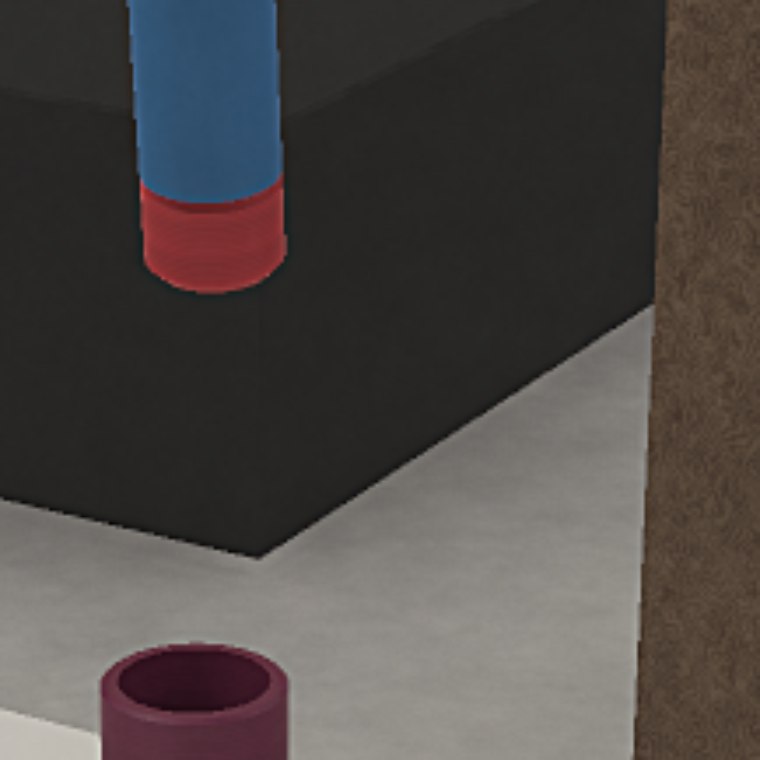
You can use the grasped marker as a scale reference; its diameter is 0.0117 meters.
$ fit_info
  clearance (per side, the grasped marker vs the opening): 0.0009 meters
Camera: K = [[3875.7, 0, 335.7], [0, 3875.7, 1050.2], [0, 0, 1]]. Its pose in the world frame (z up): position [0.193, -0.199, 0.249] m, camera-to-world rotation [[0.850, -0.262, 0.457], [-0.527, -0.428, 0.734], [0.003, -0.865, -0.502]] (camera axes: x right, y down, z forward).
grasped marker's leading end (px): [215, 265]
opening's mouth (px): [194, 680]
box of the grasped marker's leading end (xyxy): [157, 238, 273, 292]
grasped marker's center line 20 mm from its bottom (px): [203, 38]
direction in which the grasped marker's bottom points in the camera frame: [0.03, 0.78, 0.62]
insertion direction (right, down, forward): [0.00, 0.87, 0.50]
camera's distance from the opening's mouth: 34.2 cm
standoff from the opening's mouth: 37 mm
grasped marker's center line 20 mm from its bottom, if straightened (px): [212, 25]
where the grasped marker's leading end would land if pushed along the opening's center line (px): [220, 675]
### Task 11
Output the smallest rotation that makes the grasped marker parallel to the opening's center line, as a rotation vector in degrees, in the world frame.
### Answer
[-6, 6, 0]
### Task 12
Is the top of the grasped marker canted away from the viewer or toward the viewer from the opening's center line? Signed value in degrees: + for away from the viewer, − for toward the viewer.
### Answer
-8
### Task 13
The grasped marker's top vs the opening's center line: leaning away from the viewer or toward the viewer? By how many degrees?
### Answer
toward, 8°
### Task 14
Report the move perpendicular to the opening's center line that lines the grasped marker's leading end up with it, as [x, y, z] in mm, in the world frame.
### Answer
[-2.5, 0.4, 0.0]
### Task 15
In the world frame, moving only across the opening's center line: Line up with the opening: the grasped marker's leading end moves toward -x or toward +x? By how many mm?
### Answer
-x, 2 mm
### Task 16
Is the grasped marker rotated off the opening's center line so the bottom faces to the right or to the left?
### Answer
right
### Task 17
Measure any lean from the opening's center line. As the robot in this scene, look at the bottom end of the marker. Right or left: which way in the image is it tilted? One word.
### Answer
right
